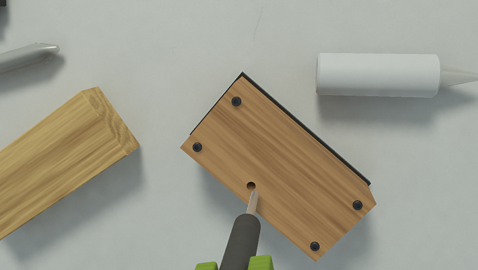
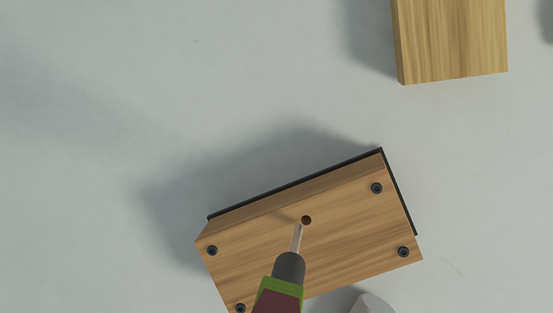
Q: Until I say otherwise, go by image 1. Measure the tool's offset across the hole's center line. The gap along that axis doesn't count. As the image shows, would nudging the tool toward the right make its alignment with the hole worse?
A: Yes
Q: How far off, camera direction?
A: 1.0 mm too far from the camera.
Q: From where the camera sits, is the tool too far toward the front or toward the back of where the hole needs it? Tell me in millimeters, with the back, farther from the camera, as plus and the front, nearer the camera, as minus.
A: +1.0 mm
